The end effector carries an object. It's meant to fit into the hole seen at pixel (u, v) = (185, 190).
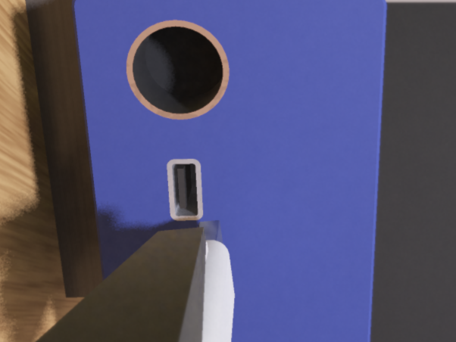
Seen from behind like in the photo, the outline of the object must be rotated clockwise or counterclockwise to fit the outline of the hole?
clockwise
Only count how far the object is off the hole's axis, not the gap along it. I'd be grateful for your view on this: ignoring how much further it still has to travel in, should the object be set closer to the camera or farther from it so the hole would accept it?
closer
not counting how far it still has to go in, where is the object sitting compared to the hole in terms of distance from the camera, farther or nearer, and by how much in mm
farther, 8.9 mm
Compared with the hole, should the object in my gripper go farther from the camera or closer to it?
It should go closer to the camera.
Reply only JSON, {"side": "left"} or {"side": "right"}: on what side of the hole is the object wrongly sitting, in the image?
{"side": "right"}
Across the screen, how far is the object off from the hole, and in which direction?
8.5 mm to the right
